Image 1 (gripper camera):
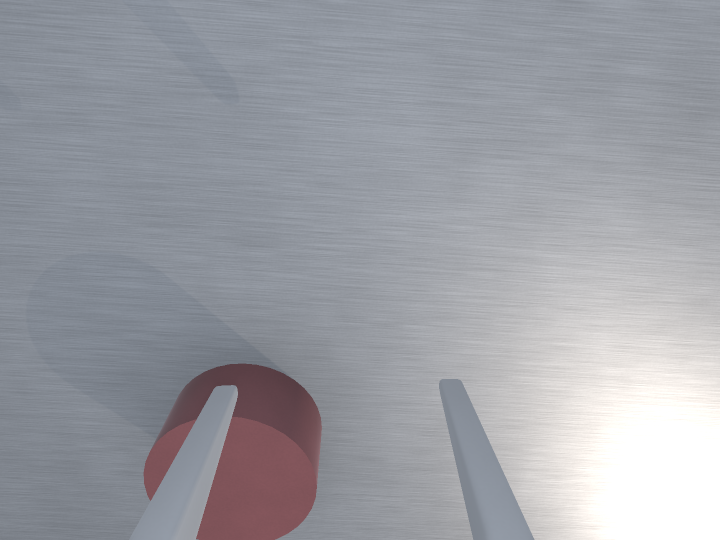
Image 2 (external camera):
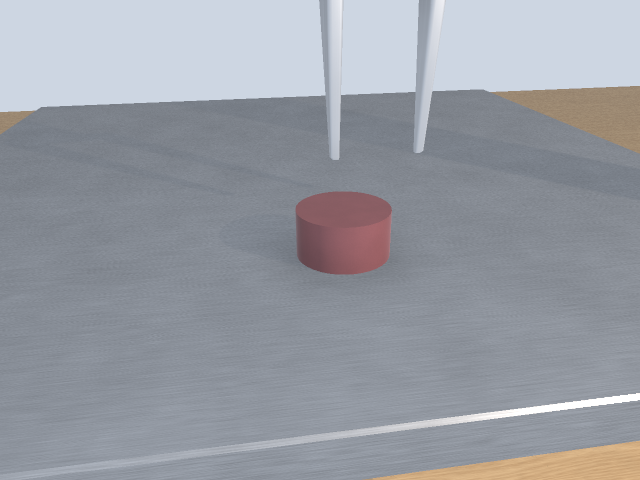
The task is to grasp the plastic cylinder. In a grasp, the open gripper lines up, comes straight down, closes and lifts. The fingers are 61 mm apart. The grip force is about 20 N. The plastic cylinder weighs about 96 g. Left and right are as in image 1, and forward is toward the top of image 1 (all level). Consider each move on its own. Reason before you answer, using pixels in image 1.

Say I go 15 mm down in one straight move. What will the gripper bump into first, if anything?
Path of the gripper's tip: (338, 387) to (339, 360)
Height above the table: 50 mm to 35 mm
Nothing is in the way.
Answer: Nothing

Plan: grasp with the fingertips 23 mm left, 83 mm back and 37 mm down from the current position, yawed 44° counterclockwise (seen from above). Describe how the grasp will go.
Open fingertips: (246, 533) and (339, 456)
Their height above the table: 13 mm
Way in: clear.
The fingers overlap it by 20 mm from their tips.
They only catch its edge, so the first finger pushes it aside.
Answer: A finger catches its edge, and pushes it aside.
